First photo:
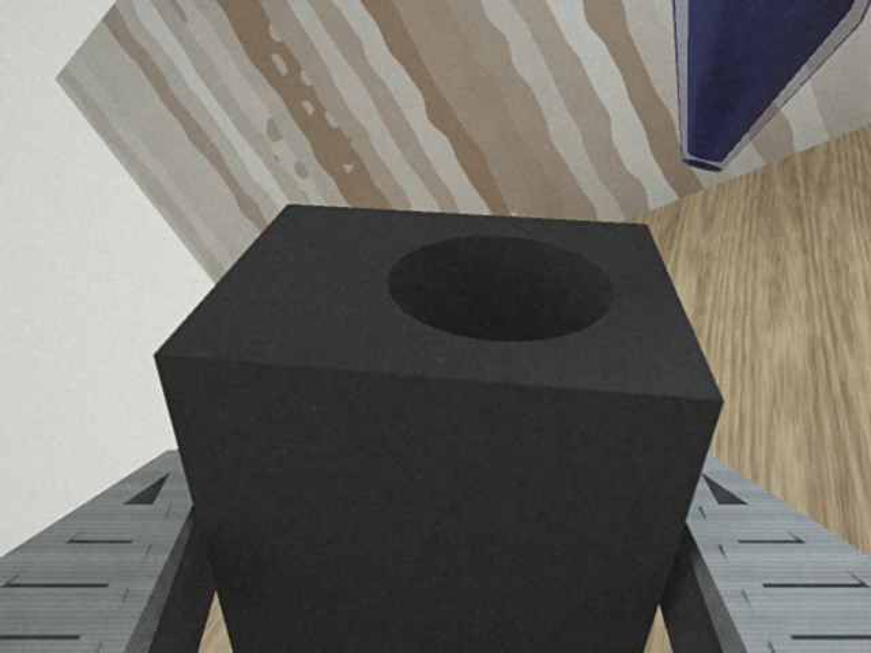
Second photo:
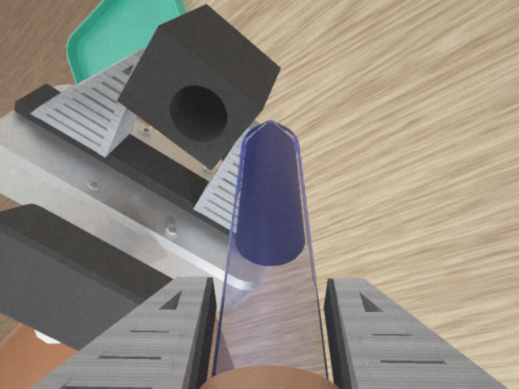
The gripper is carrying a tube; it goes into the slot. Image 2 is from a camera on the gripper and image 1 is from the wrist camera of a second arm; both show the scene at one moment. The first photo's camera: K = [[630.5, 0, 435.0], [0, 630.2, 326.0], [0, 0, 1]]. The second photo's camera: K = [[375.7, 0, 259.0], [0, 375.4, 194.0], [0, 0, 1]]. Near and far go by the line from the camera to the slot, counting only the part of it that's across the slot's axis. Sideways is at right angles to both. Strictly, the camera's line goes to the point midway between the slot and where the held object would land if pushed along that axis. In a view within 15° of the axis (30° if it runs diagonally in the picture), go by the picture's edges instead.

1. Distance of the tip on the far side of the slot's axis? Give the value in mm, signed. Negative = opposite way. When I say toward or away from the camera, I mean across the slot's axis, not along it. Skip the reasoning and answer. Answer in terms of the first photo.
17.6
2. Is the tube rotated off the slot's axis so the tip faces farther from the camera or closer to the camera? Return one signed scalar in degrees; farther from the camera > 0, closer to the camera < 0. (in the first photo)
-4
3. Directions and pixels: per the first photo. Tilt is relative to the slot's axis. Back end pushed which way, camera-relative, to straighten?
Toward the camera.
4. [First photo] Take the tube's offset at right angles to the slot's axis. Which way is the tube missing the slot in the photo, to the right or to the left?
It's missing it to the right.
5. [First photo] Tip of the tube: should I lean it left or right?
Right.
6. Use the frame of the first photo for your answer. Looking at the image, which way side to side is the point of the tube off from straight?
Left
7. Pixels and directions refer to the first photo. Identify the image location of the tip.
(701, 165)
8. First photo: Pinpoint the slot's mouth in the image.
(499, 280)
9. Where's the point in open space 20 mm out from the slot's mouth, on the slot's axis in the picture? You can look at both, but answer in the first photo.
(519, 10)
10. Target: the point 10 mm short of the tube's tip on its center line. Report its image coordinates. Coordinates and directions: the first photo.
(744, 52)
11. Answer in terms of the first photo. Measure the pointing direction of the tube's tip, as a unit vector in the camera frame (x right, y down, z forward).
[-0.16, 0.85, 0.50]
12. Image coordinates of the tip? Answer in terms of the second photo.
(270, 125)
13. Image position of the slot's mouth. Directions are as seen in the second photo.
(198, 114)
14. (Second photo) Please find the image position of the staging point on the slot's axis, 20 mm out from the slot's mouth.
(176, 142)
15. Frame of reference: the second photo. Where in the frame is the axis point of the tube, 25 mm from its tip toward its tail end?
(270, 174)
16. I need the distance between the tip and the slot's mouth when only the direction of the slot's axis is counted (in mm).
6.0
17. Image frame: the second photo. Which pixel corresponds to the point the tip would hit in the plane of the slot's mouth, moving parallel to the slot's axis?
(273, 118)
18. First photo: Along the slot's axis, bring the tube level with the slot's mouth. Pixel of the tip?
(687, 225)
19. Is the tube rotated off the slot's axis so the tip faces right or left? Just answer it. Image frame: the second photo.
left
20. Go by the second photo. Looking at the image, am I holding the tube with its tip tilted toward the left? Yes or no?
Yes
